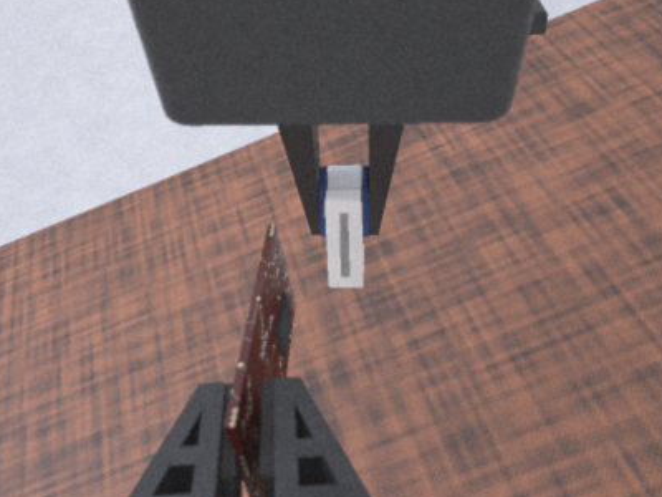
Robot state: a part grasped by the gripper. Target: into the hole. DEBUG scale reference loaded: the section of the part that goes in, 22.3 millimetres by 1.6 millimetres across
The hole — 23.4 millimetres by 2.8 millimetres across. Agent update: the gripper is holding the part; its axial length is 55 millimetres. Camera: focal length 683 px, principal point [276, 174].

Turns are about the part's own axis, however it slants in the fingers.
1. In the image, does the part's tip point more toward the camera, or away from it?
Away
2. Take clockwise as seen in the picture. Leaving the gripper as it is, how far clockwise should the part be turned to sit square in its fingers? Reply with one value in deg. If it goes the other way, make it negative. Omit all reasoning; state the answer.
8
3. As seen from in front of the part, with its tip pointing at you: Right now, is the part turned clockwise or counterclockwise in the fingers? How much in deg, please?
Clockwise, 8°
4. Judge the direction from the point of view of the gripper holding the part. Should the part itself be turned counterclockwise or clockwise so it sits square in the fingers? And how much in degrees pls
Clockwise, 8°
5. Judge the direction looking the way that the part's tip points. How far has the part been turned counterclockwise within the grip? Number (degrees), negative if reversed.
8
